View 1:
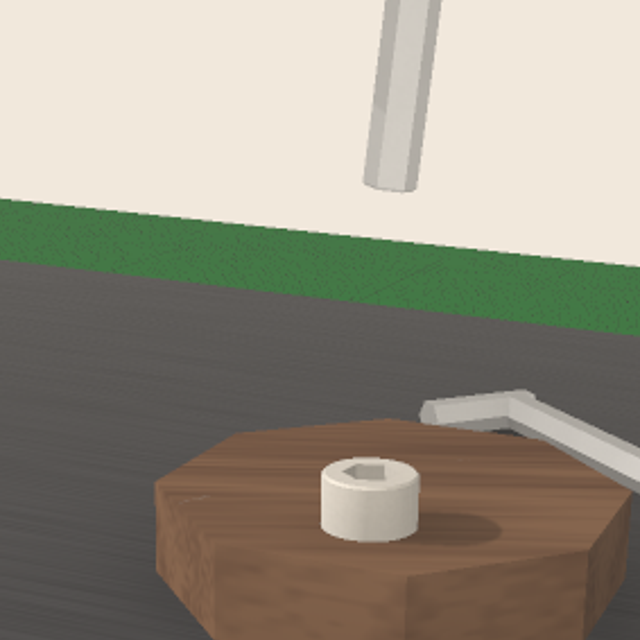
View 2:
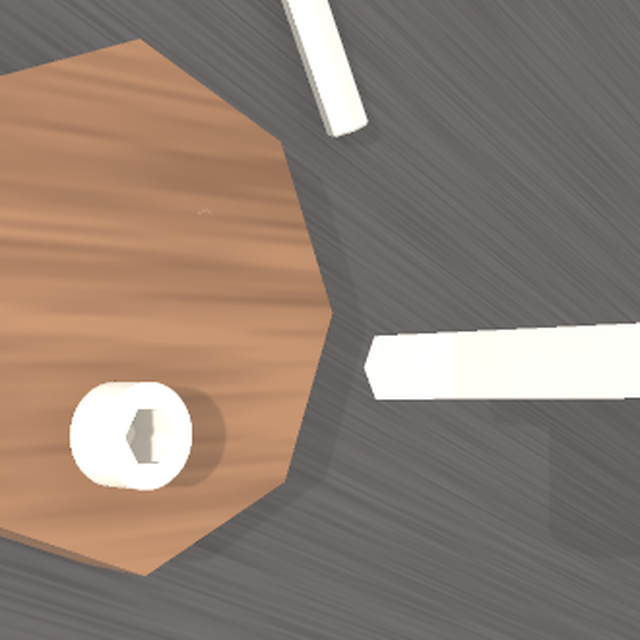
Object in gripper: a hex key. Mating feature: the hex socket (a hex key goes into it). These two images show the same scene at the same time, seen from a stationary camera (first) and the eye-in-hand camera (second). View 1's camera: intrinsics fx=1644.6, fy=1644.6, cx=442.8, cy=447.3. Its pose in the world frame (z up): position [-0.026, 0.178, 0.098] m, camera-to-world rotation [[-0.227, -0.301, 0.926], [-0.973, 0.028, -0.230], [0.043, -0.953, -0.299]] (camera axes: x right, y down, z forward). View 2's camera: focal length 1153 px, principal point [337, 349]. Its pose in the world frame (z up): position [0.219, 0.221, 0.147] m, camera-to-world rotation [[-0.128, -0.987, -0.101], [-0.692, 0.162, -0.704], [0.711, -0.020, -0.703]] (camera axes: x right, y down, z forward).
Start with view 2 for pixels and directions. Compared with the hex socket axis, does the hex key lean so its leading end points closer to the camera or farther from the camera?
closer

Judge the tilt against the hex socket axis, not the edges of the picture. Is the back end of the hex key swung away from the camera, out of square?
Yes

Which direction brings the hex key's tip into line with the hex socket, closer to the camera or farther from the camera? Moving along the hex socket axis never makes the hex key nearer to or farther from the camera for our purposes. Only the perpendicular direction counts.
closer

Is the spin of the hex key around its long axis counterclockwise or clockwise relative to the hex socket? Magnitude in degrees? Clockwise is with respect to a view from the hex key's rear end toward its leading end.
0°
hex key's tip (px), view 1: [389, 188]
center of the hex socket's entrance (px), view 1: [370, 472]
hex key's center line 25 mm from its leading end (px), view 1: [412, 9]
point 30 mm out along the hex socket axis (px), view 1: [377, 267]
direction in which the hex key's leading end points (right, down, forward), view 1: [-0.14, 0.95, 0.28]
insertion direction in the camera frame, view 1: [-0.04, 0.95, 0.30]
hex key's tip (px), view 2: [383, 367]
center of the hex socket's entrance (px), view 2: [151, 435]
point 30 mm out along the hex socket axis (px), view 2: [309, 444]
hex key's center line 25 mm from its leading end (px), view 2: [594, 361]
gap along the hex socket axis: 39.8 mm
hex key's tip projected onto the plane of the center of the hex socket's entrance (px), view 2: [160, 370]
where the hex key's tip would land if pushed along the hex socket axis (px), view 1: [380, 454]
